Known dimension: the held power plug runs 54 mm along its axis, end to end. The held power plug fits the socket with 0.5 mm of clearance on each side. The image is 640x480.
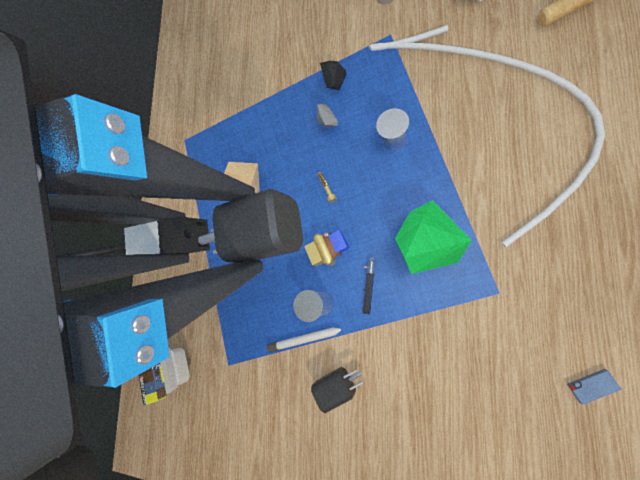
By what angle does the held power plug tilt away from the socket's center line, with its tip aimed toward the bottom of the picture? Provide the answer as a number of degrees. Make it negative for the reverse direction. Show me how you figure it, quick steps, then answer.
Tip at (208, 241)
50 mm back along its center line: (282, 221)
If it were straight, that would be at (285, 228)
The difference has a component of 6.8 px toward the top of the picture
At about 1.96 px/mm, that's 6.8 / 1.96 = 3.5 mm
Its back end leans asin(3.5 / 50) = 4° that way, so its tip points toward the bottom of the picture
Final answer: +4
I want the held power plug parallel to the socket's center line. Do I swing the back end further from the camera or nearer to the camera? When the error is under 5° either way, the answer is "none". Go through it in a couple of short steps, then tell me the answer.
If it were straight, the held power plug would be seen about 48° from end-on
It's seen about 47° from end-on
Its back end leans 48 - 47 = 1° nearer to the camera, so its tip points further from the camera
Final answer: none
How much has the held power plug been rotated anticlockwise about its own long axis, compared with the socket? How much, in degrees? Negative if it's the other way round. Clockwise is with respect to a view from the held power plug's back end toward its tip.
-3
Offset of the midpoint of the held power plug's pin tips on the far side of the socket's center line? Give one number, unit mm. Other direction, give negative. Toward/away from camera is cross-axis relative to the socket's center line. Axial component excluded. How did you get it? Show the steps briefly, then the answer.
Tip at (208, 241), socket at (195, 234)
Gap along the axis ≈ 10.2 mm
Pushed straight in, it lands at (195, 243)
Its miss has a component of 2.3 px nearer to the camera
Scale that way ≈ 1.27 px/mm
Offset = 2.3 / 1.27 = 1.8 mm
Final answer: -1.8
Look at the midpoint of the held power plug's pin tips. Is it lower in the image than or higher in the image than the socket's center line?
lower
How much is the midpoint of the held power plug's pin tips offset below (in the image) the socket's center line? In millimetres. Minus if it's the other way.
+5.4
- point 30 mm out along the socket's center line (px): (237, 226)
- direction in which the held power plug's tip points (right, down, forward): [-0.90, 0.20, 0.39]
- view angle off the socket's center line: 47°
